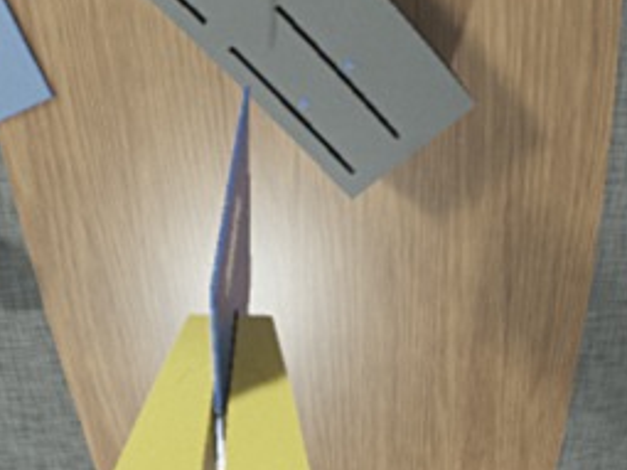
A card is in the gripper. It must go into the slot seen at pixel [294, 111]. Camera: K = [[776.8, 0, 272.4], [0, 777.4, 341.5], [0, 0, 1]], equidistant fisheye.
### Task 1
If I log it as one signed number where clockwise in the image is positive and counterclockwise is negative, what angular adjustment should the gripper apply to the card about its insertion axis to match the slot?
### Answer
-43°
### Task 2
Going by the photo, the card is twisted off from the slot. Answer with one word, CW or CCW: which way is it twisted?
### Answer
CW
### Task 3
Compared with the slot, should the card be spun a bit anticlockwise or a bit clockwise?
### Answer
anticlockwise
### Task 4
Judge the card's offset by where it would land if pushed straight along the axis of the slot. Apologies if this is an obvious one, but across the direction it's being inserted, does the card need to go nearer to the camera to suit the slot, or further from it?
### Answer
nearer
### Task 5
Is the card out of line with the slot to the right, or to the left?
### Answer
left
